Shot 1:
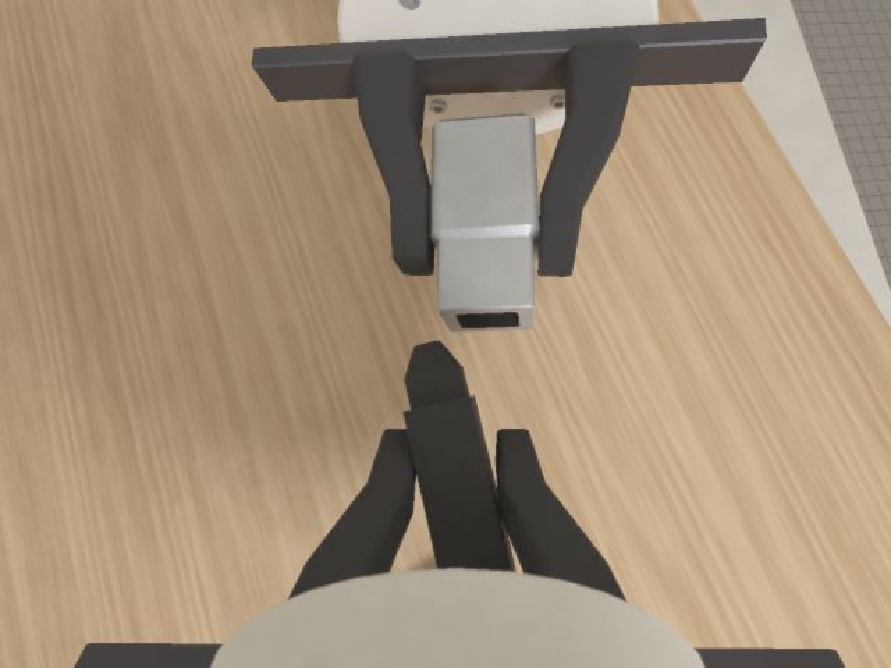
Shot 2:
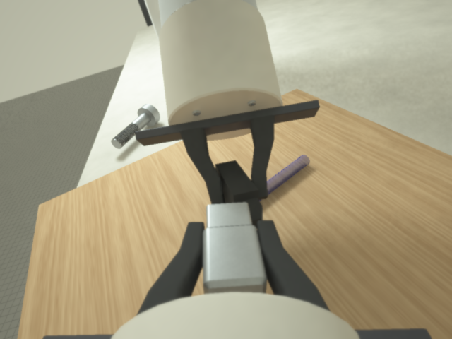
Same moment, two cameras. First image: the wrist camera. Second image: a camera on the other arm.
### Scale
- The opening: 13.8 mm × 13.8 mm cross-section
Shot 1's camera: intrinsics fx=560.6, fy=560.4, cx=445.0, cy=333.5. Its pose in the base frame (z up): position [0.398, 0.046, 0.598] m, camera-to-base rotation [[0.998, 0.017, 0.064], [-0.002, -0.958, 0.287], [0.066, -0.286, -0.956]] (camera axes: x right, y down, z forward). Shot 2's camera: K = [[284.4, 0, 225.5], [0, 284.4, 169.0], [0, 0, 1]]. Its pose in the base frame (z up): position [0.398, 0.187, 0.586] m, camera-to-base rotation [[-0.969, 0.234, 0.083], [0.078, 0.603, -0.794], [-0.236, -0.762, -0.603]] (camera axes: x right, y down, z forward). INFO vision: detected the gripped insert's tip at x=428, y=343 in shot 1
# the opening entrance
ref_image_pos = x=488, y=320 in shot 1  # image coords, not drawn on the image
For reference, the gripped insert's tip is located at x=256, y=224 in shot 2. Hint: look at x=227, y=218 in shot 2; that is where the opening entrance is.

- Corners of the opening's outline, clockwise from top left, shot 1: x=454, y=313, x=518, y=311, x=519, y=326, x=461, y=328
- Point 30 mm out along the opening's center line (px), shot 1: x=490, y=455
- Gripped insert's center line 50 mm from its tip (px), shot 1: x=475, y=551
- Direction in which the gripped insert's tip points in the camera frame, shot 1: [-0.23, -0.97, 0.13]
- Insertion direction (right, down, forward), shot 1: [0.00, -0.97, 0.23]
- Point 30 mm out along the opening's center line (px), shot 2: x=224, y=183
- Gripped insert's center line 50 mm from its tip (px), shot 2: x=230, y=182
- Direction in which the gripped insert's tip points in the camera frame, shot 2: [0.27, 0.42, -0.87]
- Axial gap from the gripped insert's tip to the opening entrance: 3.1 mm
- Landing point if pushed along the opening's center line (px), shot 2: x=257, y=228
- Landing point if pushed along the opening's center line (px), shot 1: x=428, y=331
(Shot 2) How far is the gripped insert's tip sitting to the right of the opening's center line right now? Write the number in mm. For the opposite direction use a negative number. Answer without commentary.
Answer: 14.4
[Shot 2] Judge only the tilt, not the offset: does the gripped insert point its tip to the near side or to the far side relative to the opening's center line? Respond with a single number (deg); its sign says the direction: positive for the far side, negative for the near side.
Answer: -6
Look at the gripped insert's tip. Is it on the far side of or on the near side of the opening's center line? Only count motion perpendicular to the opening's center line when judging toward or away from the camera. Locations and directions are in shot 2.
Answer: Far side
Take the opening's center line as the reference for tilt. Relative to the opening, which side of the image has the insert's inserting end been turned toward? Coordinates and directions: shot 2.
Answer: Right
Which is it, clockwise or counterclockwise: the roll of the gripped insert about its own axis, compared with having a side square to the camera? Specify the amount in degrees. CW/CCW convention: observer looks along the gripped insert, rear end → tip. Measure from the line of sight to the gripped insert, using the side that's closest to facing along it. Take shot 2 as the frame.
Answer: Counterclockwise, 23°
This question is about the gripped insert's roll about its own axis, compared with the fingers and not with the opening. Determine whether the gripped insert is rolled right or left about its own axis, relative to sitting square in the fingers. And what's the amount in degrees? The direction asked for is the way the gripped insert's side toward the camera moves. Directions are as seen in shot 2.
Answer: Right, 5°
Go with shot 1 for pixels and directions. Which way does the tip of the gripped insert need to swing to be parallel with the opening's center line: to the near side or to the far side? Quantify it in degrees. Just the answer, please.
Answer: Far side, 6°
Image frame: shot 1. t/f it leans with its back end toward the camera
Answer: false
